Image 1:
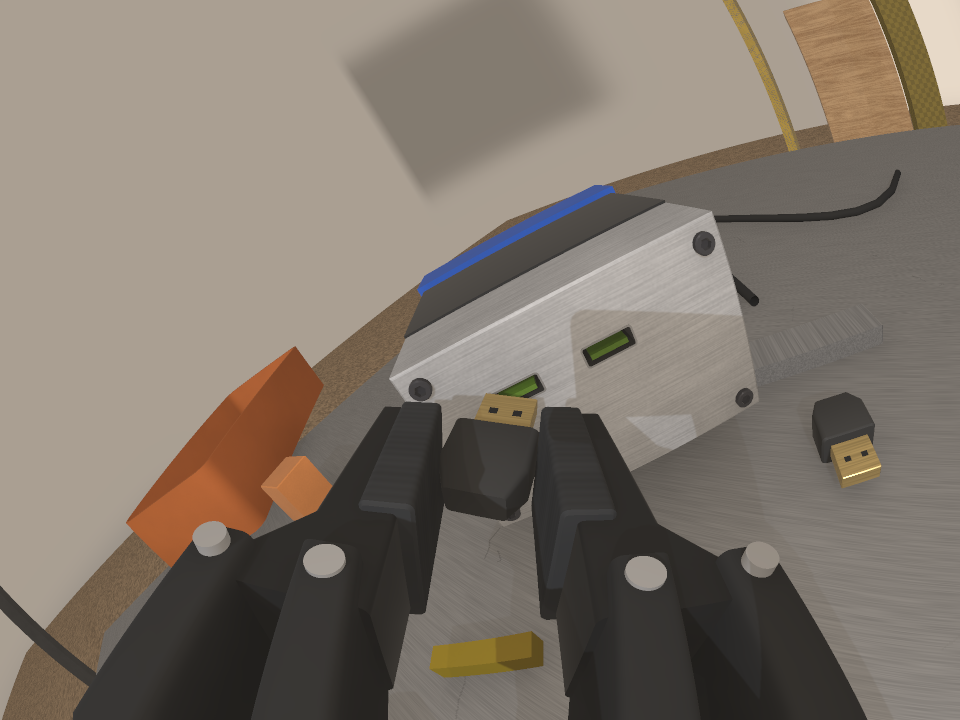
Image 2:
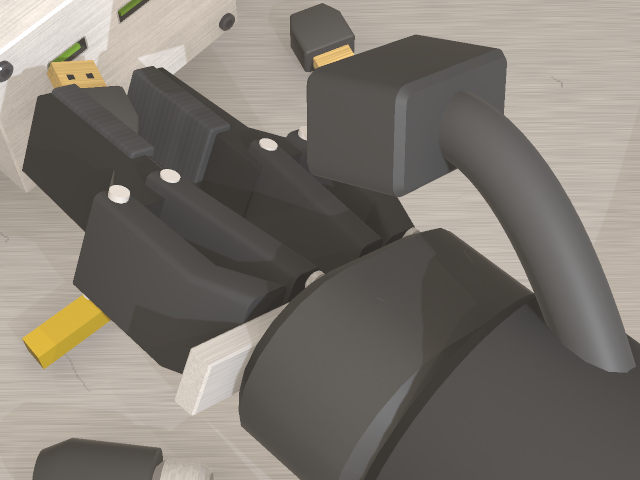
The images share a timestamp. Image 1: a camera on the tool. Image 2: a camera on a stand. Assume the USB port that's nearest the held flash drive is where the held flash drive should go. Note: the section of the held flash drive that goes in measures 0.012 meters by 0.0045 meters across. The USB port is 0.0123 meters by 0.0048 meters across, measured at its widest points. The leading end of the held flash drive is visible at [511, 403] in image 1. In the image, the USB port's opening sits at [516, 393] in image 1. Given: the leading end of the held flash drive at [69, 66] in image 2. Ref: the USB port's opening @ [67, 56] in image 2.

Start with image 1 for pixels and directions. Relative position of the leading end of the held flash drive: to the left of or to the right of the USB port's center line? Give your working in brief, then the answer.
Tip at [511, 403], USB port at [516, 393]
Gap along the axis ≈ 2.8 mm
Pushed straight in, it lands at [510, 397]
Its miss has a component of 6.9 px left
Scale that way ≈ 4.29 px/mm
Offset = 6.9 / 4.29 = 1.6 mm
Answer: Left
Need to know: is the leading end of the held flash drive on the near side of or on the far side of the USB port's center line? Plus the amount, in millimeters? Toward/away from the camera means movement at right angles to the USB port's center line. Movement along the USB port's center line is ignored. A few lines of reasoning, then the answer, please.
Image 1: tip at [511, 403], USB port at [516, 393]
Image 2: tip at [69, 66], USB port at [67, 56]
Let g be the gap along the axis, d the offset away from image 1's camera, and s the offset to the right in image 1
s ≈ -1.6 mm
In image 1 it looks 2.0 mm out along the axis: 0.49 g + 0.87 d + 0.01 s = 2.0
In image 2 it looks 2.0 mm out along the axis: 0.83 g + 0.43 d + 0.36 s = 2.0
Solving: g = 2.7 mm, d = 0.8 mm
Answer: Far side, 0.8 mm
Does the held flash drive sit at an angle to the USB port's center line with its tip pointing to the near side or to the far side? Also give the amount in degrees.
Near side, 7 deg
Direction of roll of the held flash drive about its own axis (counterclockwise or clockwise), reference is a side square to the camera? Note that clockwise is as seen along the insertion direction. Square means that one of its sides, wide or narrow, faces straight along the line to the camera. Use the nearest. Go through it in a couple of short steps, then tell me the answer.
Across its tip, its midline runs from [486, 399] to [537, 406]
Square to the camera, that would run from [486, 394] to [536, 411]
So it's rolled about 16° counterclockwise
Answer: Counterclockwise
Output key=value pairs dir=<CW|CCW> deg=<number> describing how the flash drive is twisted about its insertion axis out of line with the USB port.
dir=CW deg=27
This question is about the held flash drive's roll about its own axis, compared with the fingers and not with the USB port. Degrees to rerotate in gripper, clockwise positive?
+5°
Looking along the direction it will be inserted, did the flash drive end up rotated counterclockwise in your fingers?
Yes
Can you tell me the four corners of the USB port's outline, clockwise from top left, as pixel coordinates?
[488, 397], [536, 373], [545, 389], [498, 412]
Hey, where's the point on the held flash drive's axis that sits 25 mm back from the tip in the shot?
[480, 487]
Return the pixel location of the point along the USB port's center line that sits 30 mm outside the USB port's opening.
[532, 477]
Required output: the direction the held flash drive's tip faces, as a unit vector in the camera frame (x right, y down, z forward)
[0.28, -0.55, 0.78]
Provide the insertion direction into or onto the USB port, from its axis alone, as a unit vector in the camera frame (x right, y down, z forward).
[-0.01, -0.41, 0.91]
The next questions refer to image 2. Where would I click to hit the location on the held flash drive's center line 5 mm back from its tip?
[77, 80]
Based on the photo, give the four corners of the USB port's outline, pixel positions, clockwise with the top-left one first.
[47, 64], [84, 36], [87, 48], [51, 76]
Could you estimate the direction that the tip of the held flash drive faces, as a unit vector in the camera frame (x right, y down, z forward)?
[-0.45, -0.78, 0.43]
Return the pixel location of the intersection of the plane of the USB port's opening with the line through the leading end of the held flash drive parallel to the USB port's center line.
[62, 60]
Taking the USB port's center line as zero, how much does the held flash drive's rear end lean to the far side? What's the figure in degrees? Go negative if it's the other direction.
-7
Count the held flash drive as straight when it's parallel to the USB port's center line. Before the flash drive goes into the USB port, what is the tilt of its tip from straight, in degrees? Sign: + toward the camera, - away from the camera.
-7°
